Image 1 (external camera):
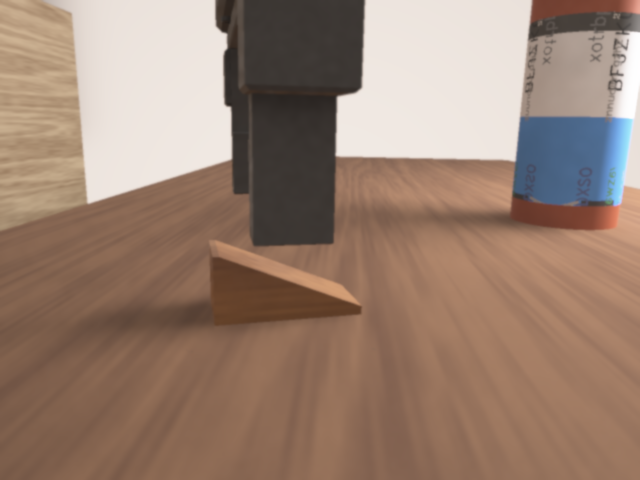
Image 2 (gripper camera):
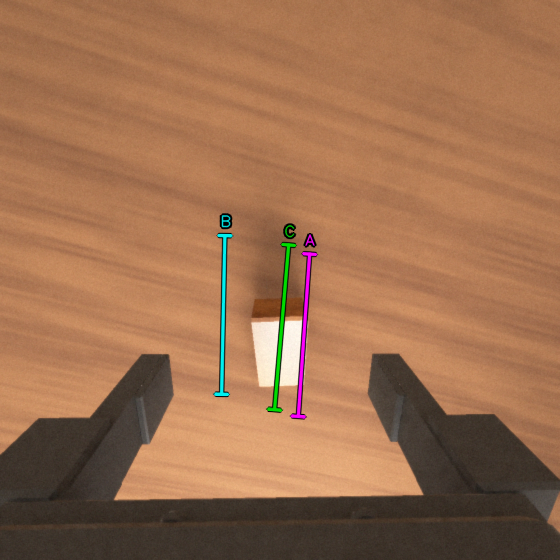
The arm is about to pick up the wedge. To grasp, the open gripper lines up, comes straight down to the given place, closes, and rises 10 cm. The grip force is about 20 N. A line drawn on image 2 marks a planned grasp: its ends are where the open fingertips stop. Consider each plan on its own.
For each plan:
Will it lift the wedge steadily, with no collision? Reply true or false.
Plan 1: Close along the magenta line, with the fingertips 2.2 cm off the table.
false
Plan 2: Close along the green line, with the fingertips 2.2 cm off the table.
false
